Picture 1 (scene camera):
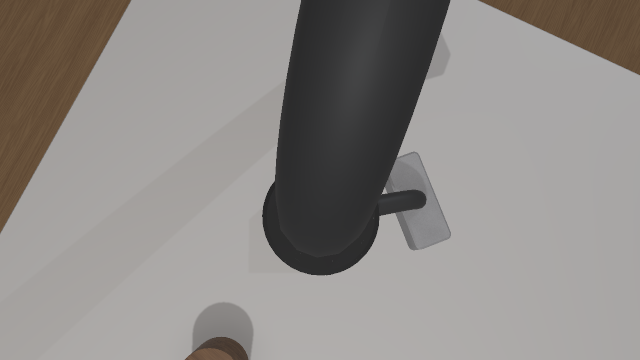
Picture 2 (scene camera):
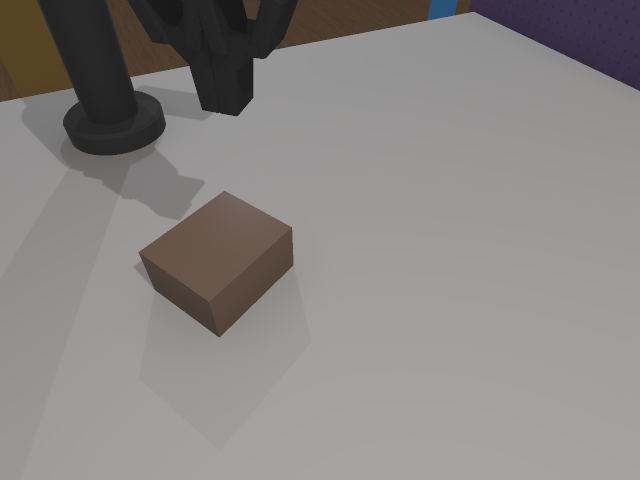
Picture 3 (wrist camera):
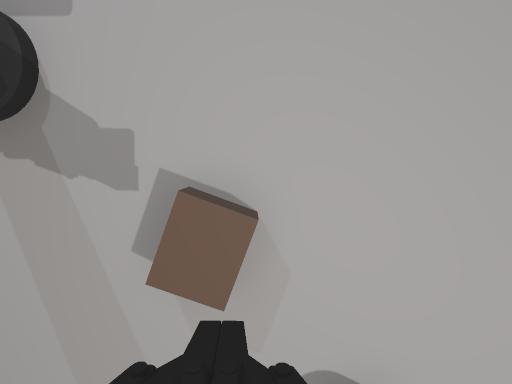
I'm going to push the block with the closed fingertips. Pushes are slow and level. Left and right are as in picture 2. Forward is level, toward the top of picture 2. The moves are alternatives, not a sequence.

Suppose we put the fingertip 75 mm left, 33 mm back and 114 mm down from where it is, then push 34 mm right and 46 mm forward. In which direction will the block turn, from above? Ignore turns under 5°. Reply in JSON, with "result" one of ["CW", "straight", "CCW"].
{"result": "CW"}

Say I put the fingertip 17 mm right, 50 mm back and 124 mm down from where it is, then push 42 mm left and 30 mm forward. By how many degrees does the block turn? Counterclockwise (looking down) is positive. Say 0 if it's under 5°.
-26

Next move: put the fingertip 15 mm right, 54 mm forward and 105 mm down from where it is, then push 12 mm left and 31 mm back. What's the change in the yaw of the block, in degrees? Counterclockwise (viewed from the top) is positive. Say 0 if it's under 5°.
-12

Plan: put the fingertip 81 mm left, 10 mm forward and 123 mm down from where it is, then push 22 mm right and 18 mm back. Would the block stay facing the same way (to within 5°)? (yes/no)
no

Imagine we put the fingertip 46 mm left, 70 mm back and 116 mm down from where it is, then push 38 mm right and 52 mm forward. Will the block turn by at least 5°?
Yes

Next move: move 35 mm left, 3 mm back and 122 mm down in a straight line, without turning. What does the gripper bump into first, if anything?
The block

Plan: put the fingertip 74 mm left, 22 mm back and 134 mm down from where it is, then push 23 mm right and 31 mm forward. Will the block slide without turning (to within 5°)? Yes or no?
No
